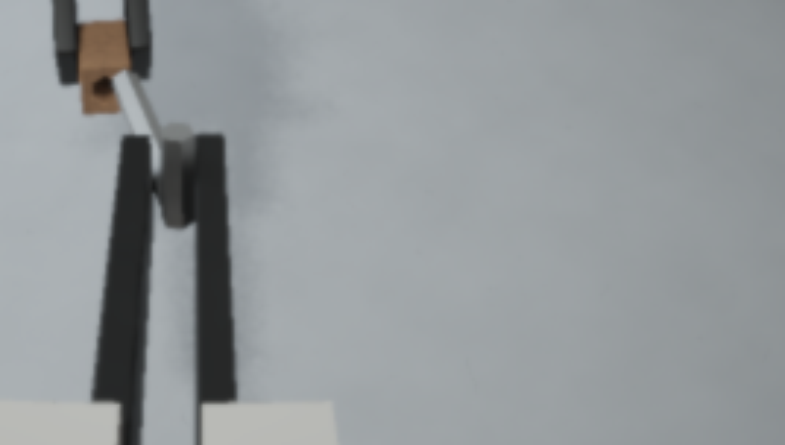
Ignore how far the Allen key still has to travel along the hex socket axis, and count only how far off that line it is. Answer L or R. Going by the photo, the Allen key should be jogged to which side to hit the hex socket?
L
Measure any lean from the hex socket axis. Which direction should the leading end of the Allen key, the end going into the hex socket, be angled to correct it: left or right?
right
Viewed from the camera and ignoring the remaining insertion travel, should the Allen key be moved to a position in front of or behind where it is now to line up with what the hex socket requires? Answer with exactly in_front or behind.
behind
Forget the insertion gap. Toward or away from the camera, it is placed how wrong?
Too much toward the camera
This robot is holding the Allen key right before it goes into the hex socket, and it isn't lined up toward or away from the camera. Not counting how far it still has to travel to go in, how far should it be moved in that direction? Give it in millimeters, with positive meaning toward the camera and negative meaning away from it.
-4.4 mm
